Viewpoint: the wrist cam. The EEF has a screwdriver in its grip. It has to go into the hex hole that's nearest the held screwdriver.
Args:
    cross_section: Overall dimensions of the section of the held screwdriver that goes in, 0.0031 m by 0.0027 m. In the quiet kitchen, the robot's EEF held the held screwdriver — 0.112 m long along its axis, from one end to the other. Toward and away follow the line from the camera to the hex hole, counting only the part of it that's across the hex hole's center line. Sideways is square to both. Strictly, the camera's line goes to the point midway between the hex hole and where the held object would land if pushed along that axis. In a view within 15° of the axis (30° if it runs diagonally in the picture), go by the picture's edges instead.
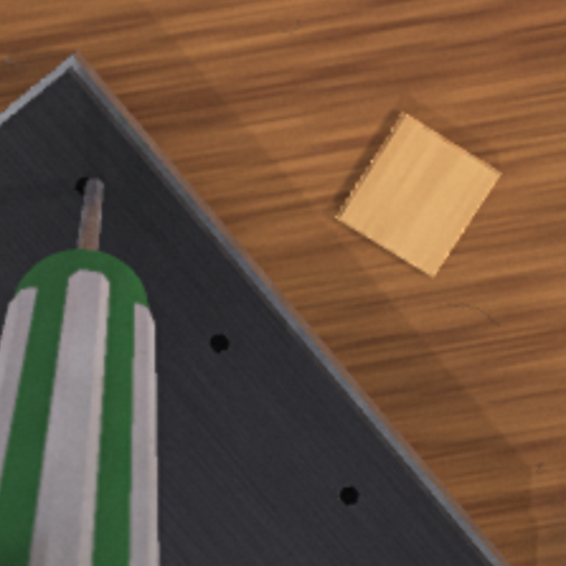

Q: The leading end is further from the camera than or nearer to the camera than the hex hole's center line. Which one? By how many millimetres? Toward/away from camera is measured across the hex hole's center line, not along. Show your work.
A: Leading end at [94, 185], hex hole at [85, 186]
Gap along the axis ≈ 0.4 mm
Pushed straight in, it lands at [94, 184]
Its miss has a component of 5.0 px nearer to the camera
Scale that way ≈ 5.86 px/mm
Offset = 5.0 / 5.86 = 0.9 mm
=> Nearer, 0.9 mm

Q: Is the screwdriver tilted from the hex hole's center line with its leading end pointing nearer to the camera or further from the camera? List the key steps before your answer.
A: If it were straight, the screwdriver would be seen about 16° from end-on
It's seen about 25° from end-on
Its back end leans 25 - 16 = 9° further from the camera, so its leading end points nearer to the camera
=> Nearer

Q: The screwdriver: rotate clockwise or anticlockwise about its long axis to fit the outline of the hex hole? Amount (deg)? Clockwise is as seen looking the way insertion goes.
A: Hard to tell from this view: somewhere between 20° clockwise and 12° anticlockwise. A closer look or another angle would help.

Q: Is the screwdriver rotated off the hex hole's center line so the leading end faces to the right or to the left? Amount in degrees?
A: Left, 6°

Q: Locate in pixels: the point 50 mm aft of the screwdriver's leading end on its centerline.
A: [74, 364]

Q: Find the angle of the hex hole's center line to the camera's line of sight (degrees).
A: 17°

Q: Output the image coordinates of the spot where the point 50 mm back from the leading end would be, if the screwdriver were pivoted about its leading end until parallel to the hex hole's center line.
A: [53, 300]

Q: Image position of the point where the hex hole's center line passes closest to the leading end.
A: [85, 187]
